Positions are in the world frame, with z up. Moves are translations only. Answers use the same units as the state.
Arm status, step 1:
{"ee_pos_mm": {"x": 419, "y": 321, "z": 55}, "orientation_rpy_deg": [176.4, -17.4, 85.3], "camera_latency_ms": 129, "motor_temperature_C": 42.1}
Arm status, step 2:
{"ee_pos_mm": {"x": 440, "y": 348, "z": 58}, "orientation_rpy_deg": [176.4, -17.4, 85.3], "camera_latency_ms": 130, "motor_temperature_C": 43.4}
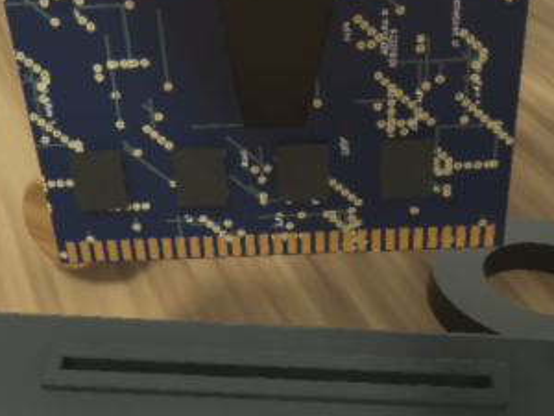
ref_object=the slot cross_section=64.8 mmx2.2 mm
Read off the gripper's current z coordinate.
58 mm

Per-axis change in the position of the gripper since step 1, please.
{"x": 21, "y": 27, "z": 3}
